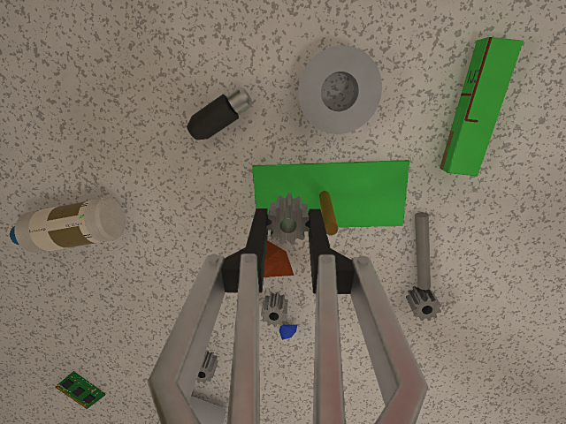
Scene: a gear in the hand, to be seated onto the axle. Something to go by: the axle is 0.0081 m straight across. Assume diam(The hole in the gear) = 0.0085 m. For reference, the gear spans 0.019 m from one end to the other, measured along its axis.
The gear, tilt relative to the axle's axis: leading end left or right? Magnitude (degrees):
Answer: Left, 2.3°

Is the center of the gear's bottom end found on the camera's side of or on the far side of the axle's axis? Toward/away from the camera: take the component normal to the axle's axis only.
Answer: Camera's side

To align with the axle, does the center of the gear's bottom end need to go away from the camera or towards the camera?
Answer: Away

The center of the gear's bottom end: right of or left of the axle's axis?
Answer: Left

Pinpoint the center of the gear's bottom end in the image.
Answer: (288, 211)

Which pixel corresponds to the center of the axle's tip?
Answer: (331, 229)

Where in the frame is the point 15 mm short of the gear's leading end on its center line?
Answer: (288, 222)

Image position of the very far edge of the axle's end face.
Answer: (331, 235)

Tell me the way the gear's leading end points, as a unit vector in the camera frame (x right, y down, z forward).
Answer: [0.02, -0.38, 0.92]

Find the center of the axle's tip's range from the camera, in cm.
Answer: 18.3 cm

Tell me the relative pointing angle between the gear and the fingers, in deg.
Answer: 12.3°

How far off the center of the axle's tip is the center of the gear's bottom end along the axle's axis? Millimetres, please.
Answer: 1.8 mm

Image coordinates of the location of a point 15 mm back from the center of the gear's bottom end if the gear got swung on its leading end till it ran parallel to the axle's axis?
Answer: (287, 222)

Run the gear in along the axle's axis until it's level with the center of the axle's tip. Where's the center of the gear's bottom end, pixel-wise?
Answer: (288, 210)
